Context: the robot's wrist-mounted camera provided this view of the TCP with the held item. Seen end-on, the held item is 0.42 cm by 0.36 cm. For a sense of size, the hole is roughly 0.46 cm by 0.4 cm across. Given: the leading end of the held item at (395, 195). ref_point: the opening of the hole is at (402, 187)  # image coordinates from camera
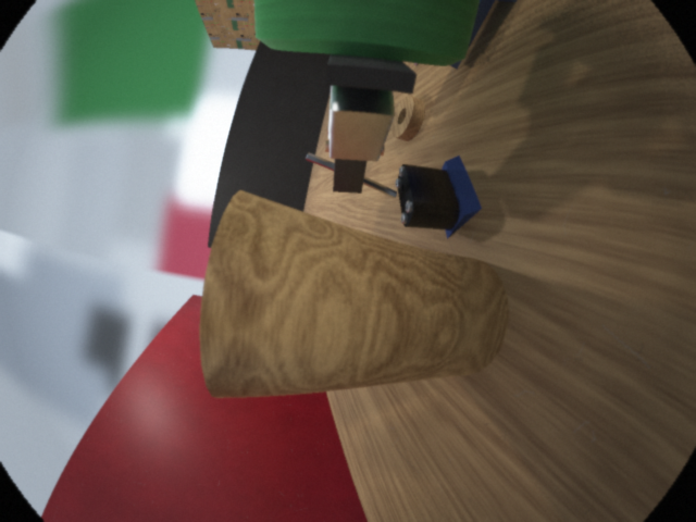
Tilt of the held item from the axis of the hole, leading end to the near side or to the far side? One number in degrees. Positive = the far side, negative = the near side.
4

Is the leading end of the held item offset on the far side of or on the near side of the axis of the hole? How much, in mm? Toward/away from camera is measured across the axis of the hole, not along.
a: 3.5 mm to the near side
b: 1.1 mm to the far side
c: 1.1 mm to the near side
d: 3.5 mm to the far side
d

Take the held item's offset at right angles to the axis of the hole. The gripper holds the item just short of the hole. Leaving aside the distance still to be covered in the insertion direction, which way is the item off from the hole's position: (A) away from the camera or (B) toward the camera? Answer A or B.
A

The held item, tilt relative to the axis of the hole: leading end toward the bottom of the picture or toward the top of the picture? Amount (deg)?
Down, 20°

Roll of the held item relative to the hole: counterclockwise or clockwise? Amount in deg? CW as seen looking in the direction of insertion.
Can't tell exactly from this view: somewhere between 6° clockwise and 60° counterclockwise. I'd look again from closer, or from another side.

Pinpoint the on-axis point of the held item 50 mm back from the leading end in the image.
(310, 157)

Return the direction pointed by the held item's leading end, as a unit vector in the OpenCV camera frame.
[0.91, 0.35, 0.21]

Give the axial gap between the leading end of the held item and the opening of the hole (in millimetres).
2.7 mm

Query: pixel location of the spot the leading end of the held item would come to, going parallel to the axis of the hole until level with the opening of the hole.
(400, 195)
